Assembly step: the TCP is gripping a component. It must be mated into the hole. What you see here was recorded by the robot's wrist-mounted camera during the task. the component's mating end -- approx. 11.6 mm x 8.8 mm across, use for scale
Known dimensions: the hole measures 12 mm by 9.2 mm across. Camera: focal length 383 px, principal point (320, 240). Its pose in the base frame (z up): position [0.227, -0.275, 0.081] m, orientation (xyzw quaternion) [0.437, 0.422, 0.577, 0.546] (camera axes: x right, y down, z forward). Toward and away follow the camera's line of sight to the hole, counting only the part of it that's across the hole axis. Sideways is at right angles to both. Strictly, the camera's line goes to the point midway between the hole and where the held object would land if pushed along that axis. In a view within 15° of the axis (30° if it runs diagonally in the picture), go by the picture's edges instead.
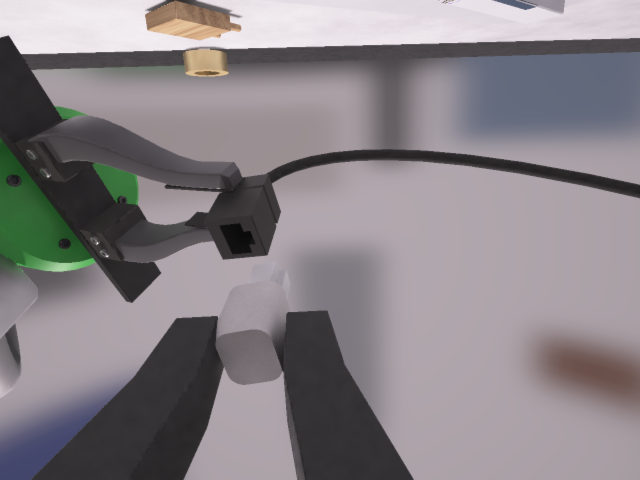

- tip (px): (270, 279)
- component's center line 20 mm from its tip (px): (259, 321)
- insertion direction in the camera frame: [0.10, -0.63, 0.77]
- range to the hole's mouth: 12.3 cm
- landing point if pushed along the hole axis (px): (277, 253)
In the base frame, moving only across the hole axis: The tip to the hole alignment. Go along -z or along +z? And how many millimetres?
6 mm -z
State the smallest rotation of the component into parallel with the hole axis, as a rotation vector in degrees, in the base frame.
[0, 14, 5]
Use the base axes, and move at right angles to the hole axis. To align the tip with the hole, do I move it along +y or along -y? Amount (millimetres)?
13 mm -y
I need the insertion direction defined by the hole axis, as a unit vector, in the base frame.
[0.90, 0.14, -0.40]
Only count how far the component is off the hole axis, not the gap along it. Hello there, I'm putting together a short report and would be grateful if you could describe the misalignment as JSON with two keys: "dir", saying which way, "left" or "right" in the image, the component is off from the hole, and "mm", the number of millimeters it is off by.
{"dir": "right", "mm": 14}
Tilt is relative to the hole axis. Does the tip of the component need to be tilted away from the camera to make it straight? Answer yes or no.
no
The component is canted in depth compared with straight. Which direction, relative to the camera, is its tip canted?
Away from the camera
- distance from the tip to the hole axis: 14 mm
